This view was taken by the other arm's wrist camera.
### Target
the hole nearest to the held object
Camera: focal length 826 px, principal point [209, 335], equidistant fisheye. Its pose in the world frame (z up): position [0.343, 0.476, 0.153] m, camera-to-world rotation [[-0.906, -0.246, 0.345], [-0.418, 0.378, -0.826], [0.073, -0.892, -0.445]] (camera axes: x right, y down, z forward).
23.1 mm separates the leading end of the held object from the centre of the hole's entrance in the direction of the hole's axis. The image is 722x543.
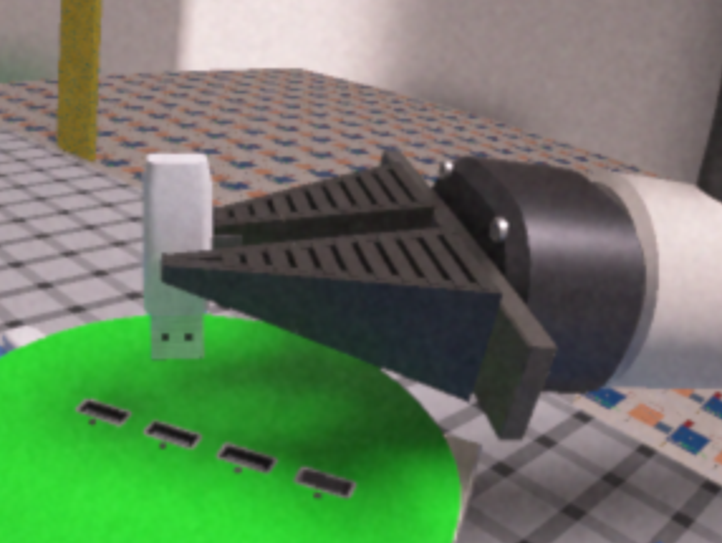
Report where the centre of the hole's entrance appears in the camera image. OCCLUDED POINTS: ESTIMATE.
[172, 434]
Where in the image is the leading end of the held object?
[176, 354]
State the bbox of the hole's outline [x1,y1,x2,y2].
[145, 421, 199, 447]
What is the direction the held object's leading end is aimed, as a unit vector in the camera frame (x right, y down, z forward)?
[-0.02, 0.89, 0.45]
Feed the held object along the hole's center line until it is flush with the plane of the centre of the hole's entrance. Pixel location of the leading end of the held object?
[175, 433]
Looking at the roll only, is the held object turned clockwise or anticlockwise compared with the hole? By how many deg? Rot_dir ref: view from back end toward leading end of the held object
anticlockwise, 30.0°
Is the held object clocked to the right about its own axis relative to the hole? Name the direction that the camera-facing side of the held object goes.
yes
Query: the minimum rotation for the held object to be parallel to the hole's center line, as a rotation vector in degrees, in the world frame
[-4, -3, 0]
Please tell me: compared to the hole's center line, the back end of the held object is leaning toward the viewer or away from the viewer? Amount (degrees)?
away, 4.7°
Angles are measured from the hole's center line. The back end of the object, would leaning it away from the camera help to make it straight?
No
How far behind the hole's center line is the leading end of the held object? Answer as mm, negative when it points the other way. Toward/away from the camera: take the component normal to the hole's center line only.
0
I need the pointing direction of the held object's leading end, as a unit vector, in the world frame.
[-0.05, -0.02, -1.00]
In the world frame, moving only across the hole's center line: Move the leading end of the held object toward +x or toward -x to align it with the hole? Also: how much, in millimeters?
0 mm
